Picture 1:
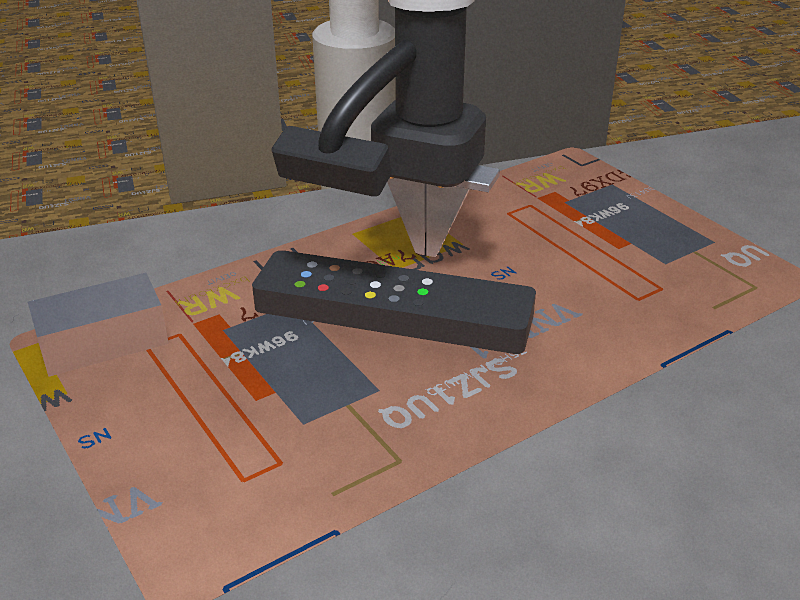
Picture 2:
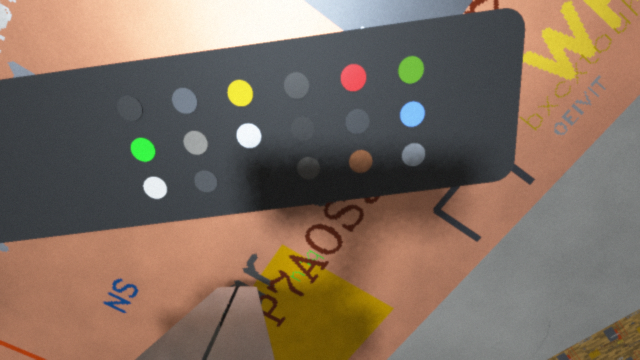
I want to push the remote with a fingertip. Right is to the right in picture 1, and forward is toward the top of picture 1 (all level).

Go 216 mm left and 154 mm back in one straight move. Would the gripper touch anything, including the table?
Yes
